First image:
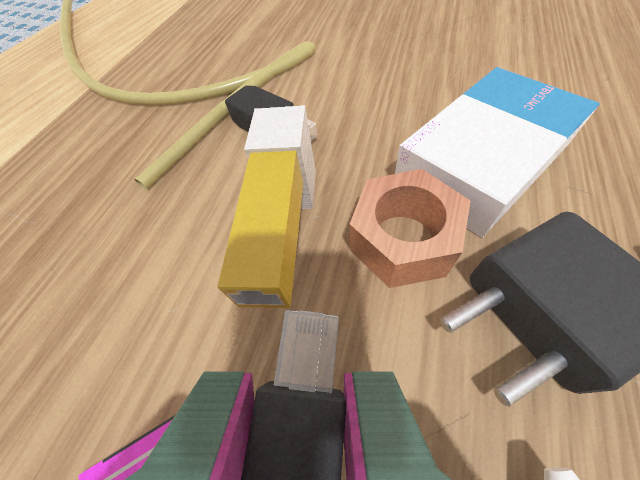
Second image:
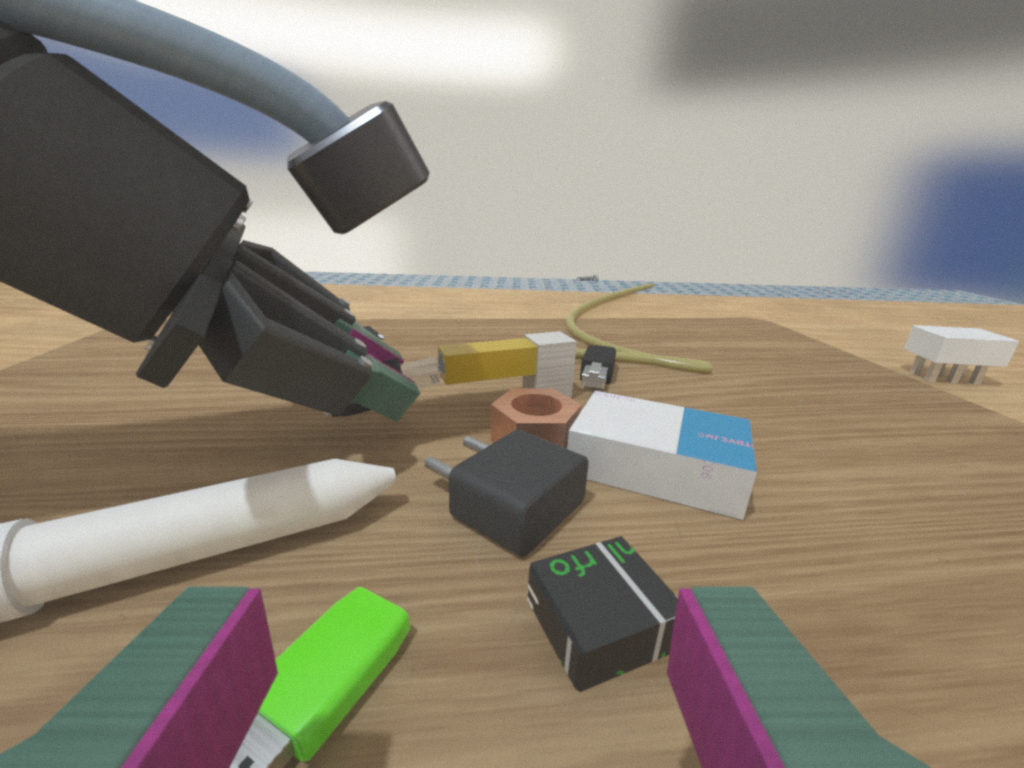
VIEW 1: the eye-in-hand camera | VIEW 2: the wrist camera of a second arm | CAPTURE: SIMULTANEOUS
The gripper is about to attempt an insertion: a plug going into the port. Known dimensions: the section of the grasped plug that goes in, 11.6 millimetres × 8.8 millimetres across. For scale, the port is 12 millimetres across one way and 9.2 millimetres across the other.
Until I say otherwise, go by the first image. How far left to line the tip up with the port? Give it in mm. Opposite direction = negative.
+14

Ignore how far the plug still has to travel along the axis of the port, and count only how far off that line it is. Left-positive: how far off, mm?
-14 mm

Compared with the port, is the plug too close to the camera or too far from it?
Too close

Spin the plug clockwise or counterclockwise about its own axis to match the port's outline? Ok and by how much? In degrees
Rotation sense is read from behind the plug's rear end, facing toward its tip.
Counterclockwise, 6°

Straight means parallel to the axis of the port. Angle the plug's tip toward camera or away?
away

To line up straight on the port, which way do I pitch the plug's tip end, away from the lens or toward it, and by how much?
Away from the lens, 11°
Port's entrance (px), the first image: (256, 299)
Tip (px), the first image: (312, 314)
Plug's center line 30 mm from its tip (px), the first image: (292, 476)
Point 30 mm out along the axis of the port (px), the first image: (231, 446)
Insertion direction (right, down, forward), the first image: [0.05, -0.86, 0.51]
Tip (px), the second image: (438, 370)
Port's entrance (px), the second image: (441, 365)
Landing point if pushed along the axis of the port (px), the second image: (449, 369)
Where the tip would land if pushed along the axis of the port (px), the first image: (313, 295)
